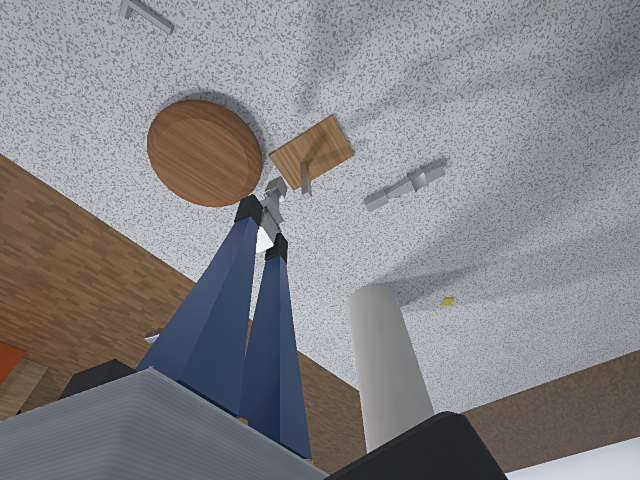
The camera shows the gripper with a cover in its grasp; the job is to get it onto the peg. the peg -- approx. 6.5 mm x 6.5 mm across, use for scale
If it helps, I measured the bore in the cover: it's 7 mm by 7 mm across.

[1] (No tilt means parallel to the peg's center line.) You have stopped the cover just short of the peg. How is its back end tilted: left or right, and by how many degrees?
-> Left, 4.7°
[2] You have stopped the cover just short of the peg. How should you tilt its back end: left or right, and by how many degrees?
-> Right, 4.7°
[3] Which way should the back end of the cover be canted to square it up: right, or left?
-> It should be canted right.
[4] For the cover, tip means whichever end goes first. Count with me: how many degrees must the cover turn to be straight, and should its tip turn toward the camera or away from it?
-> 6.8 degrees, toward the camera.
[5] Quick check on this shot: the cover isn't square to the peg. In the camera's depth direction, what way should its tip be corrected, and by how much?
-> Toward the camera, 6.8°
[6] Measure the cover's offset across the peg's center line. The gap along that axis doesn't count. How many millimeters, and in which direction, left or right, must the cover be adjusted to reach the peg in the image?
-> 22.6 mm, right
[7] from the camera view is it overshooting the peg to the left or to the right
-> to the left
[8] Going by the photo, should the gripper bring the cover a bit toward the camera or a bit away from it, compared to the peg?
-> A bit away from the camera, 12.3 mm.
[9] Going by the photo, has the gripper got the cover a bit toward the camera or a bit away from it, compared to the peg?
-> A bit toward the camera, 12.3 mm.
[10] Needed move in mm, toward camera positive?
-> -12.3 mm
